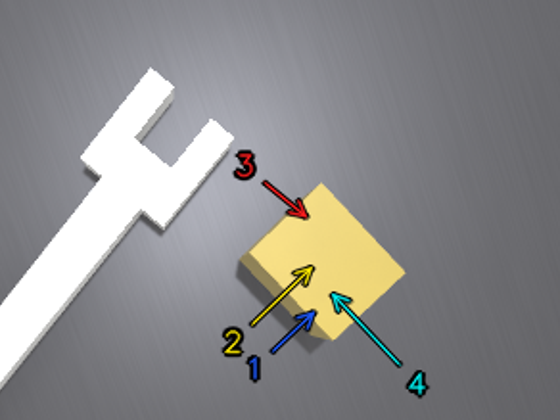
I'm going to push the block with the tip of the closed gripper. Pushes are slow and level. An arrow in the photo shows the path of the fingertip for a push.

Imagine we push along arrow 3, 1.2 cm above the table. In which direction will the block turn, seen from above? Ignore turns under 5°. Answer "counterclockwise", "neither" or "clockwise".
clockwise
